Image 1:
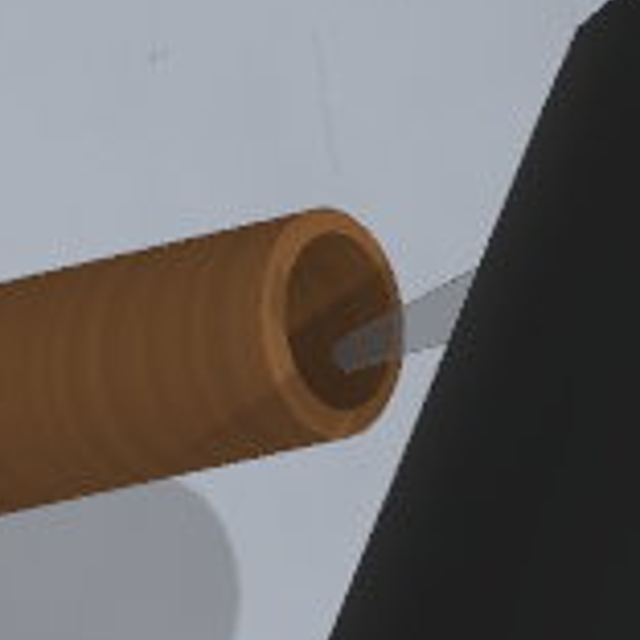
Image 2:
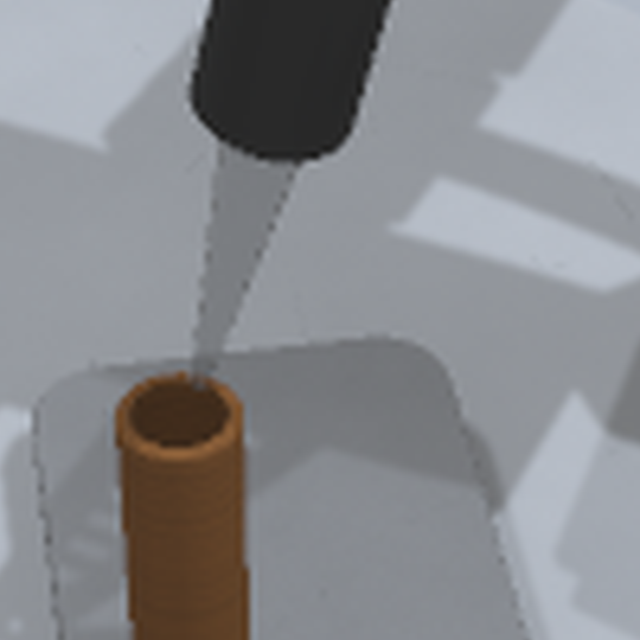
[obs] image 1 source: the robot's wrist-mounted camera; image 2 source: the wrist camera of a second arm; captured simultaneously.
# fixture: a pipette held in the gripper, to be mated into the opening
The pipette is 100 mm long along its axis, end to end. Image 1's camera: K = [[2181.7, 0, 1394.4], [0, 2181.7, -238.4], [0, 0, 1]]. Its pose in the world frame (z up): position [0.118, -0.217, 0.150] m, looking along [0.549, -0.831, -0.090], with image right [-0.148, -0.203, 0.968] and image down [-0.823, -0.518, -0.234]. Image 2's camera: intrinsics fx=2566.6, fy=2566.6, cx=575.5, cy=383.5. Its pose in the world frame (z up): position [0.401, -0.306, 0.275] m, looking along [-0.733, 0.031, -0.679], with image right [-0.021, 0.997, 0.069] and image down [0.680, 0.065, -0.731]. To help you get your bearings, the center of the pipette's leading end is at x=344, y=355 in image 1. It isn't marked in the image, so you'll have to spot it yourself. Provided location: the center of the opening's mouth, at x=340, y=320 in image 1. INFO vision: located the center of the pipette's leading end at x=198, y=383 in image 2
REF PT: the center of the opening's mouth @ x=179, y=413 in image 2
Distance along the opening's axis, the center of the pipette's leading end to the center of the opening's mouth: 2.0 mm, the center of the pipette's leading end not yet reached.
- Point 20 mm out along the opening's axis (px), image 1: x=619, y=256
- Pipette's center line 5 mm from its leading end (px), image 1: x=404, y=331
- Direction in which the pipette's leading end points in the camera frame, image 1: [-0.89, 0.38, 0.24]
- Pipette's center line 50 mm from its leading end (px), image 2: x=280, y=73
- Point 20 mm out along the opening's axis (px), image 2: x=173, y=288
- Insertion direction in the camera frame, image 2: [-0.07, 0.73, 0.68]
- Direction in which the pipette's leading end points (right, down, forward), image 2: [-0.28, 0.67, 0.69]
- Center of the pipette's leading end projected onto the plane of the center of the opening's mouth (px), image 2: x=199, y=395
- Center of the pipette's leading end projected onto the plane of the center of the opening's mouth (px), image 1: x=317, y=361

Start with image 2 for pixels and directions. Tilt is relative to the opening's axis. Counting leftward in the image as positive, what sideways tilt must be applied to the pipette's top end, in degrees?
12°

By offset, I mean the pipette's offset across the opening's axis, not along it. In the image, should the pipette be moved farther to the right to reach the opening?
No

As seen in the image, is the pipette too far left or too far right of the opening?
Too far right

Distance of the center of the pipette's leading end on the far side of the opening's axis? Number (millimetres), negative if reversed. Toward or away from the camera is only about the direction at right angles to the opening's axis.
3

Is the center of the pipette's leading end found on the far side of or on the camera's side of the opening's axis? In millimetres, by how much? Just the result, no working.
Far side, 3 mm

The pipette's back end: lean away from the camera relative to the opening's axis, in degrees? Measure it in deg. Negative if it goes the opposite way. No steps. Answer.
-5

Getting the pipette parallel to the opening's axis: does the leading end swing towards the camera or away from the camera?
Towards

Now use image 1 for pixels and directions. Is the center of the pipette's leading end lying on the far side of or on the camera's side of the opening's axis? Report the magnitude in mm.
Camera's side, 3 mm
